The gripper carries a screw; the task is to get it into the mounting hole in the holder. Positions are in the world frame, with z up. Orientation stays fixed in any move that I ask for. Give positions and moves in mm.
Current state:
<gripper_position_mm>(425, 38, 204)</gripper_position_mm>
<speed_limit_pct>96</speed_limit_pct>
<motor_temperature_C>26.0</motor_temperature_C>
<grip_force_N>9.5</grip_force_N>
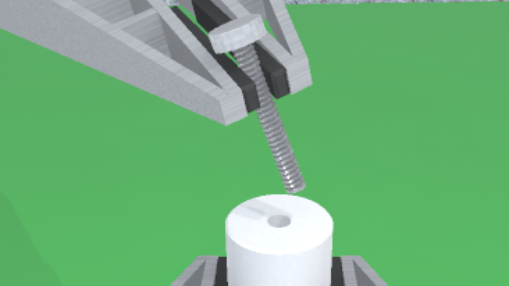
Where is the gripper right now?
(425, 38, 204)
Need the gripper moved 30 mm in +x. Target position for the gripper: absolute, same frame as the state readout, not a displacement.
(455, 38, 204)
